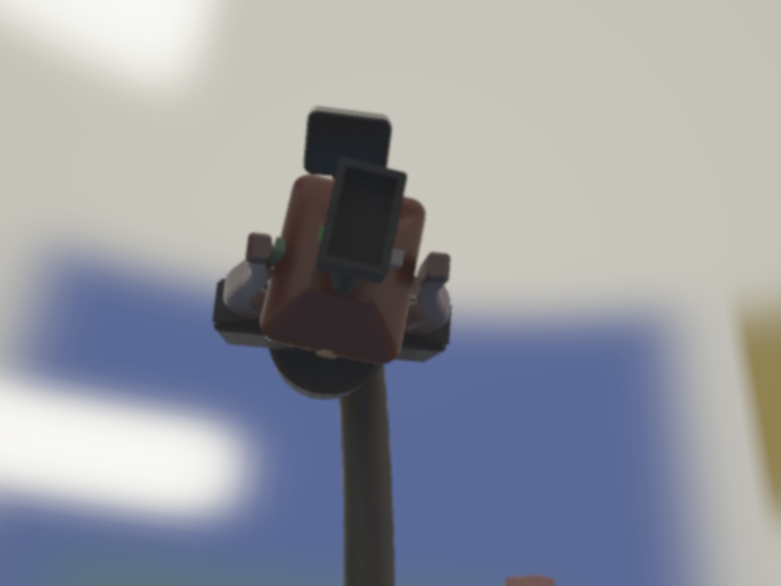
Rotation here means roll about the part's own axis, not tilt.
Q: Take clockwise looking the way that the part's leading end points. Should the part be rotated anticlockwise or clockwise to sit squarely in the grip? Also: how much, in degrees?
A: 7 degrees clockwise
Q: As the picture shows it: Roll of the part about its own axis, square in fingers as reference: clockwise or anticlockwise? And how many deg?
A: 7 degrees clockwise
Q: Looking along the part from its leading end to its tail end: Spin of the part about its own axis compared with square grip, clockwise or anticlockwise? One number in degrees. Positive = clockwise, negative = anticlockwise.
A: +7
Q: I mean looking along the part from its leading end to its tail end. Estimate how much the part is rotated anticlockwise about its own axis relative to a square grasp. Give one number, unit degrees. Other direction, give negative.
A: -7
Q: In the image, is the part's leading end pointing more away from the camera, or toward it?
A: toward
